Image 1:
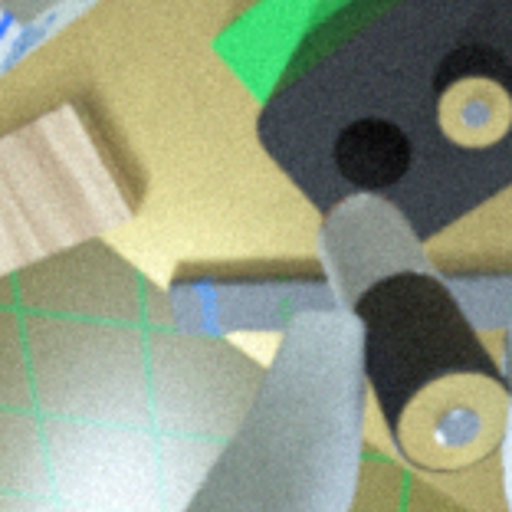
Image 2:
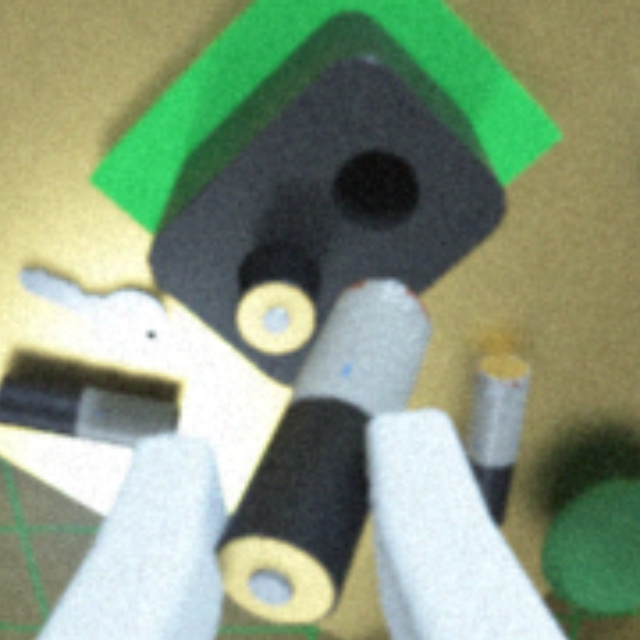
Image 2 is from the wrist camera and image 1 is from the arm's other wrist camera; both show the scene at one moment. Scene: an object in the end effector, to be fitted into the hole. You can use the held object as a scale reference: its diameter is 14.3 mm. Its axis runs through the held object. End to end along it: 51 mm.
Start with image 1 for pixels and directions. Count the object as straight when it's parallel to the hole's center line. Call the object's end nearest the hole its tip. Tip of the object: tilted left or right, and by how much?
Left by 16°
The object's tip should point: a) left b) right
b
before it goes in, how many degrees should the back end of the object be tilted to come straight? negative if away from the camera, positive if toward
-7°
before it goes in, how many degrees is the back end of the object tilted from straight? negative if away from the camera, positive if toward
+7°
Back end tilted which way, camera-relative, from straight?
Toward the camera.
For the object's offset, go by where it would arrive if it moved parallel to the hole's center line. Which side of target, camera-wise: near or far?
Near.
